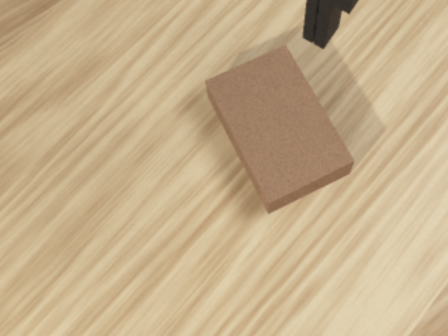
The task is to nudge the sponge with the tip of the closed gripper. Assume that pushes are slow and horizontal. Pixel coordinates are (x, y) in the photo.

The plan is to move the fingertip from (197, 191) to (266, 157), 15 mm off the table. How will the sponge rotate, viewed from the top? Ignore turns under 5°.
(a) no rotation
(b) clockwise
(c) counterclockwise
c
